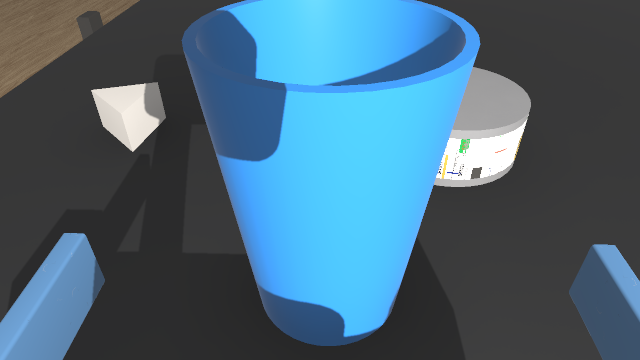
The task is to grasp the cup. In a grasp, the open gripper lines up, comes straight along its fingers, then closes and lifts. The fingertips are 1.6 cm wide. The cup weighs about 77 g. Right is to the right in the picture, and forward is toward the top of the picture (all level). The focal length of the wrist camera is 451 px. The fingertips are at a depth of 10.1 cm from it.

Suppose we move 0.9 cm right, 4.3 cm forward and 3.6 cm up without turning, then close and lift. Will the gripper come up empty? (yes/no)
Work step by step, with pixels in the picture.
Open fingertips: (158, 33) and (585, 36)
Their height above the table: 11.0 cm
Way in: clear.
The fingers overlap it by 2.8 cm from their tips.
Width at the pads: 7.2 cm
Once gripped, the pads press on it about 20° from head-on.
Weight: about 77 g
Center of mass: (328, 189)
The pads can hold that.
Answer: no

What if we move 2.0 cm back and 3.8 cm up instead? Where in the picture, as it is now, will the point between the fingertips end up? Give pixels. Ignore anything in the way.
(340, 176)

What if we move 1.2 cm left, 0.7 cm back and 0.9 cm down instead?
(279, 310)
